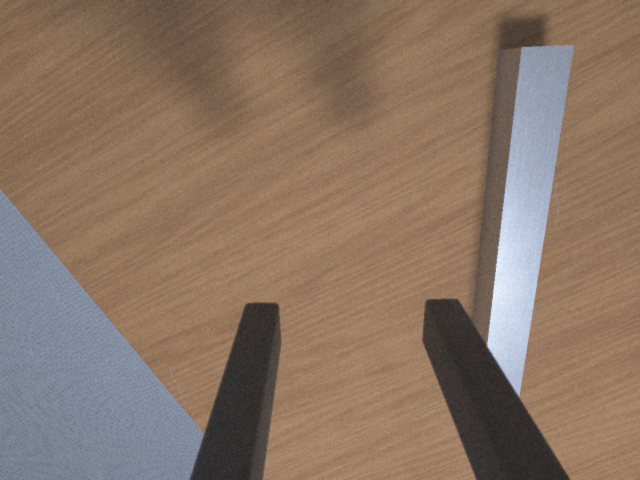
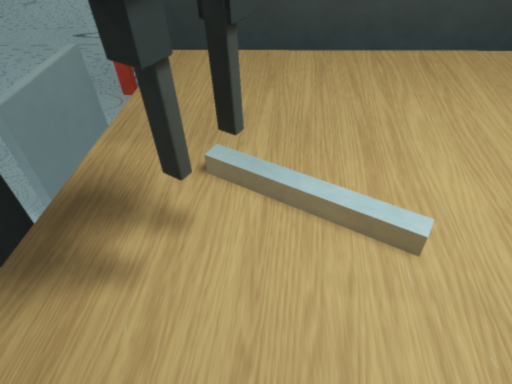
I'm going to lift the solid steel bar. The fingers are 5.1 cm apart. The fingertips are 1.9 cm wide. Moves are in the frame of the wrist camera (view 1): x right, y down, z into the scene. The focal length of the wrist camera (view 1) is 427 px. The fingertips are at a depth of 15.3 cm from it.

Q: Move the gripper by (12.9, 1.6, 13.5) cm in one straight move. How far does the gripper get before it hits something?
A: About 17.5 cm
